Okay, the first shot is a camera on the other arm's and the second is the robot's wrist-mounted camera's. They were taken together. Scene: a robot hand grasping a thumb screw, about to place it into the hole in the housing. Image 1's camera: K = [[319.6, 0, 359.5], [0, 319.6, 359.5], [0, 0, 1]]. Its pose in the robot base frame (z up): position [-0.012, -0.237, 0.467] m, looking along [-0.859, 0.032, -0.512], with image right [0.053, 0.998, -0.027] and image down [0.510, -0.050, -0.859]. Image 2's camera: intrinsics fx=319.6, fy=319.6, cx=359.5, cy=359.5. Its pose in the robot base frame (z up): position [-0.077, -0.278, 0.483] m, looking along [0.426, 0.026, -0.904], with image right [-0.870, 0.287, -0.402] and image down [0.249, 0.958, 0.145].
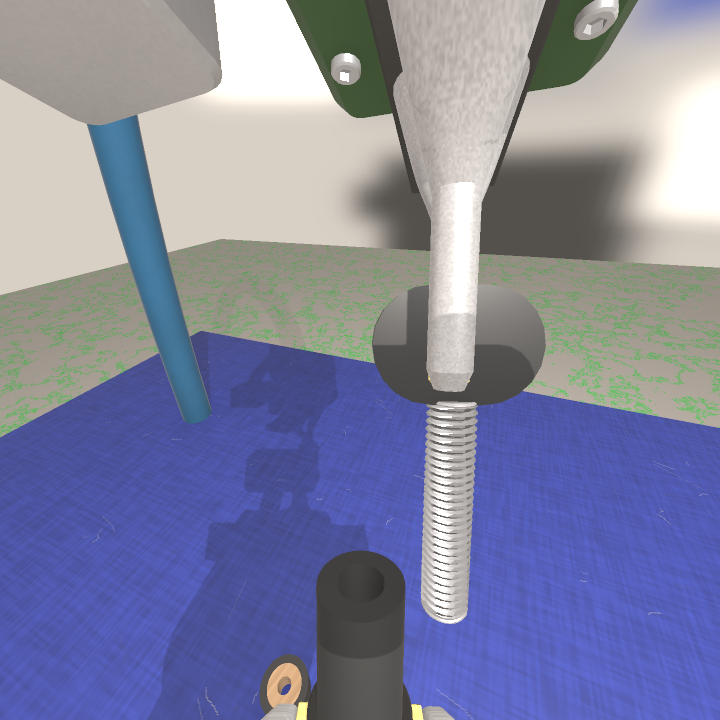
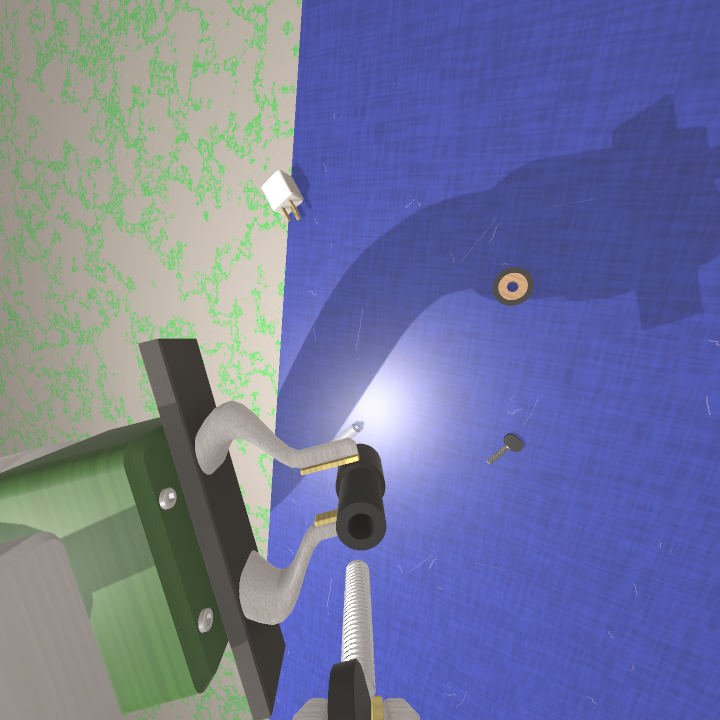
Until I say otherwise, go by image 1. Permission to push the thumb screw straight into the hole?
No. Shift the thumb screw 11.0 mm left and 2.1 mm away from the camera. Then push it straight in.
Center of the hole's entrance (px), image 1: (360, 581)
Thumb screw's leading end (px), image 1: (443, 604)
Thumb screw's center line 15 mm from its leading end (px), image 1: (448, 493)
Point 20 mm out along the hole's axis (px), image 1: (362, 443)
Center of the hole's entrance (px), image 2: (361, 526)
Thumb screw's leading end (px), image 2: (357, 570)
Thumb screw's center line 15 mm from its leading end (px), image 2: (357, 625)
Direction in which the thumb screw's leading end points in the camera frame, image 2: [-0.01, -0.08, 1.00]
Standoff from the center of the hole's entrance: 0.2 mm
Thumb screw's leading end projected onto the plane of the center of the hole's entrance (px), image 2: (357, 569)
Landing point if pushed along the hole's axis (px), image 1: (443, 605)
